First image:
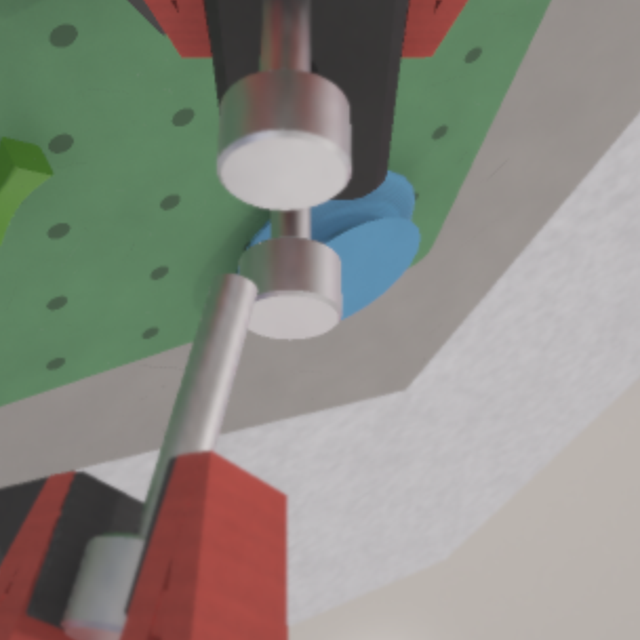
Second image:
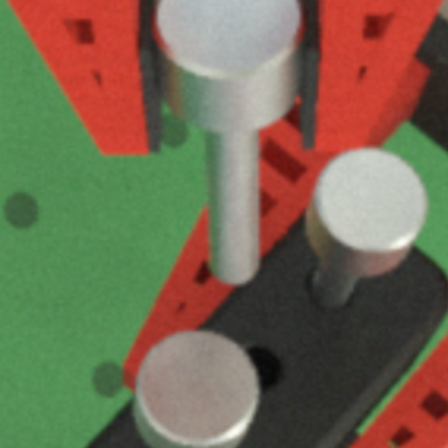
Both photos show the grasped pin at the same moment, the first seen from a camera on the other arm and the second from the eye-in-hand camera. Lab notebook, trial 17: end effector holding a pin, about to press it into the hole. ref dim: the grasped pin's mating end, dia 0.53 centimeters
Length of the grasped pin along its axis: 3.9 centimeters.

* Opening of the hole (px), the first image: [288, 71]
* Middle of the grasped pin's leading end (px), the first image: [234, 286]
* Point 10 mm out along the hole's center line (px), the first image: [288, 134]
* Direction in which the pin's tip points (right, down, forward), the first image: [0.19, -0.81, 0.55]
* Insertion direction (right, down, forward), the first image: [-0.01, -0.86, 0.51]
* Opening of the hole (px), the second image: [258, 367]
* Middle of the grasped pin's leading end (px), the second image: [234, 263]
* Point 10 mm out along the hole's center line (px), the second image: [268, 341]
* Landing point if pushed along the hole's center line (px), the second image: [209, 352]
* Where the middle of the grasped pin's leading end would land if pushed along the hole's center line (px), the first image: [243, 86]
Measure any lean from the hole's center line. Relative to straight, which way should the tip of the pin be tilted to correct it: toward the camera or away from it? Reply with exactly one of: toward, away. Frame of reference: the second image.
away
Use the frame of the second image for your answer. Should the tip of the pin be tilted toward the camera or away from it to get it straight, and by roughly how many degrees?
Away from the camera, 7°
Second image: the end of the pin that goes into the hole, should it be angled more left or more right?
left
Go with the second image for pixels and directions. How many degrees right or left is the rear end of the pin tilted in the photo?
9° left.
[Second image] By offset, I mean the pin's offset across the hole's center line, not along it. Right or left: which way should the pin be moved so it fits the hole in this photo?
right
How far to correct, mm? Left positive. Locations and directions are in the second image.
-6.6 mm
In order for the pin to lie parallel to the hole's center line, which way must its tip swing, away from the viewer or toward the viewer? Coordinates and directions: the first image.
Toward
